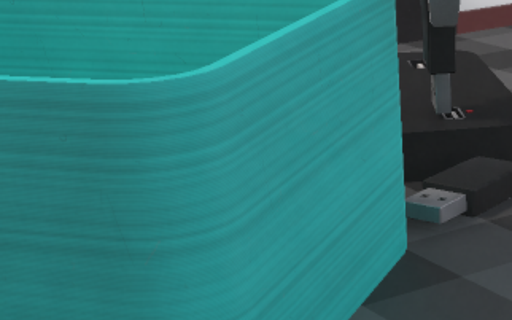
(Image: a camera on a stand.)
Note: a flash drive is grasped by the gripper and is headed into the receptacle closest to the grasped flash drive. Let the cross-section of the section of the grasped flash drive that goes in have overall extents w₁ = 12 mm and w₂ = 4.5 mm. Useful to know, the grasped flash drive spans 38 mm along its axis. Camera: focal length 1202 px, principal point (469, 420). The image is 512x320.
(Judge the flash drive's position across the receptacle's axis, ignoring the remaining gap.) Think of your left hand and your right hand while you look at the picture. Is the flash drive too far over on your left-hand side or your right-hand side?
It's too far over on the left-hand side.
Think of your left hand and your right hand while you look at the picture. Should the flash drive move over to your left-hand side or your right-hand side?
It should move over to the right-hand side.
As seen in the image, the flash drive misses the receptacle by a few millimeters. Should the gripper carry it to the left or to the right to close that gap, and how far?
To the right, 3 mm
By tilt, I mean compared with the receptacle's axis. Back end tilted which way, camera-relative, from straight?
Toward the camera.
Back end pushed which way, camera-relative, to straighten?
Away from the camera.
